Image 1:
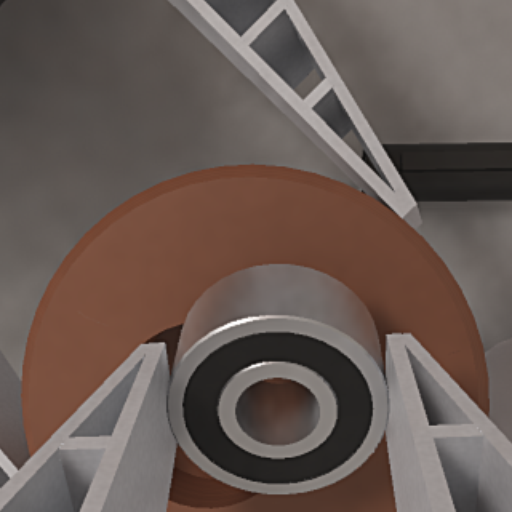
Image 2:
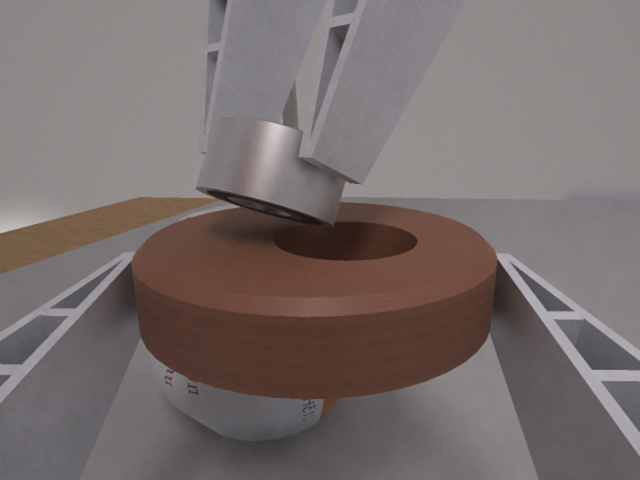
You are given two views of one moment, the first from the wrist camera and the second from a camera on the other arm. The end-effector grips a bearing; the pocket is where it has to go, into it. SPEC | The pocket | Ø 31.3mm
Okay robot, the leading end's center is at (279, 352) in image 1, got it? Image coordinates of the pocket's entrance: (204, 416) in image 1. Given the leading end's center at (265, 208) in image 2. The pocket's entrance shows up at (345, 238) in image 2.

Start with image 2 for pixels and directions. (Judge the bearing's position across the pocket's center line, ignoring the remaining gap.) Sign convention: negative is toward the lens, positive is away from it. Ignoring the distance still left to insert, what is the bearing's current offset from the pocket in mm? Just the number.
2

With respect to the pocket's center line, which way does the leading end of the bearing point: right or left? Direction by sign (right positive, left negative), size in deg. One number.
-16

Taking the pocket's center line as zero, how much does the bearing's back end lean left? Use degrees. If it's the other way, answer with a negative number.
-16

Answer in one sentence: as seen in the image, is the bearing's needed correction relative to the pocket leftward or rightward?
Its needed correction is rightward.

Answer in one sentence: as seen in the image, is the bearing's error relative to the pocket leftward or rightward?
Its error is leftward.

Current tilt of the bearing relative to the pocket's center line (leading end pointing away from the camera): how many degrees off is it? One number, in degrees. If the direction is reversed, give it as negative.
-19

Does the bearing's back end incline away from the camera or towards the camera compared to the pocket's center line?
away

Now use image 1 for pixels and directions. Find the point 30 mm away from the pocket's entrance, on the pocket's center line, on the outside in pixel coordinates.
(164, 473)

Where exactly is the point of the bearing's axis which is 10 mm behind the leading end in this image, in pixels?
(278, 391)

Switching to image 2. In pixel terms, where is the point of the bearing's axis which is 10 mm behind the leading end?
(277, 164)

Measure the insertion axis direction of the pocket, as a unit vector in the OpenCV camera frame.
[0.00, 0.96, 0.27]

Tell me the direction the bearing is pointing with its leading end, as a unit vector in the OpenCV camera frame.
[-0.26, 0.96, -0.06]

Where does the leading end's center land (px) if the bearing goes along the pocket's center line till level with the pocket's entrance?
(266, 237)

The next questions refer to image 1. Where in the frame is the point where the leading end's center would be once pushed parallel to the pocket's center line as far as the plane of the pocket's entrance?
(282, 346)

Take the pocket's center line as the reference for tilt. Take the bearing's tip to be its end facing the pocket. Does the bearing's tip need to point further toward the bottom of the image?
Yes
